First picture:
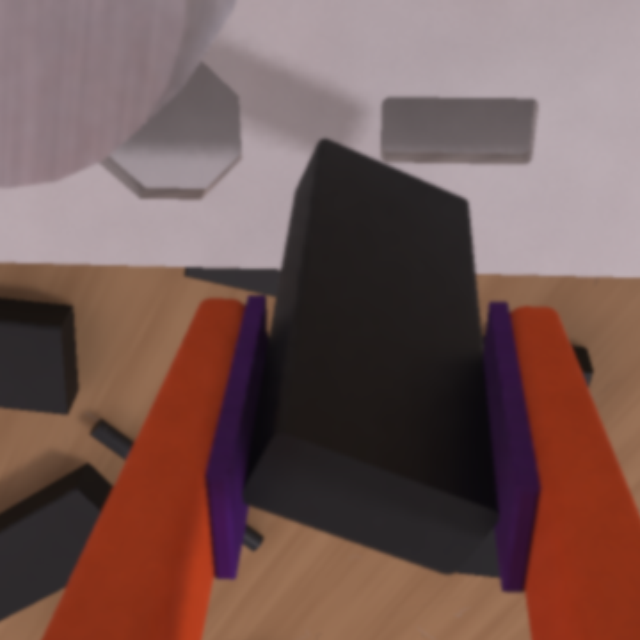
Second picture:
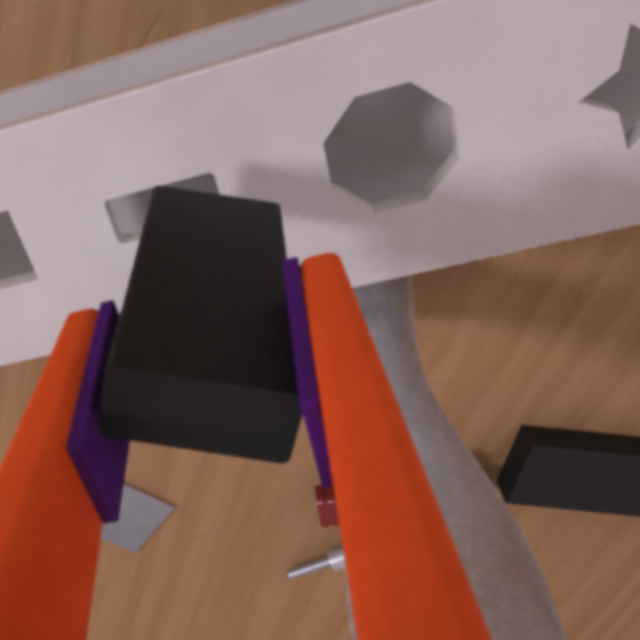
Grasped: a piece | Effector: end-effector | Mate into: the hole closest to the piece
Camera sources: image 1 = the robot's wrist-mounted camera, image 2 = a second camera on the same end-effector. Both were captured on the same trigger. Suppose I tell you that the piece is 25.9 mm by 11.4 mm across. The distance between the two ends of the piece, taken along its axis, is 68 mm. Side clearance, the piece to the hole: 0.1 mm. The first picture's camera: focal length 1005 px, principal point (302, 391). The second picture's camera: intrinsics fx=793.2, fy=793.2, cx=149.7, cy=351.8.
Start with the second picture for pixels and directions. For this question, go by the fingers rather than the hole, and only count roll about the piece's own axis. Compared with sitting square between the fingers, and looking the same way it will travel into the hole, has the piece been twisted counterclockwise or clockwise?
clockwise
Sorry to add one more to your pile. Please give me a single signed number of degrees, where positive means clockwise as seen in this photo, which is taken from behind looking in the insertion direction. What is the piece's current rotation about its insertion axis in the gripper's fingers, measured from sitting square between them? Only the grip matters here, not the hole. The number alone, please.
24.1
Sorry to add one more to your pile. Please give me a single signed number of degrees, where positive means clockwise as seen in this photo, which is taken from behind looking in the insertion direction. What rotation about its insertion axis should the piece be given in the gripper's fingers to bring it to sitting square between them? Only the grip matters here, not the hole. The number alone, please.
-24.1
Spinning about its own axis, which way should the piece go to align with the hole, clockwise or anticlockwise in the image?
It should go anticlockwise.
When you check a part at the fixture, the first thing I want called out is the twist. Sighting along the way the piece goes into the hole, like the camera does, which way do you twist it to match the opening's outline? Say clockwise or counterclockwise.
counterclockwise
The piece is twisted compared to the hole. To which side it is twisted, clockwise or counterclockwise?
Clockwise
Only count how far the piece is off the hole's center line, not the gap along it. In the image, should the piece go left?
Yes
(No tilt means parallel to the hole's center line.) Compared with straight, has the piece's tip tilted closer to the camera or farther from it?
Farther from the camera.
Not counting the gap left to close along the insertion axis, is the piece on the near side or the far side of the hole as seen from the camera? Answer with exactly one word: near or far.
near
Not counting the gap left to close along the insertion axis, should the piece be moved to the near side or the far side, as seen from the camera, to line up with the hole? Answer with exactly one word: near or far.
far
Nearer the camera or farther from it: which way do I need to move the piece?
Farther from it.
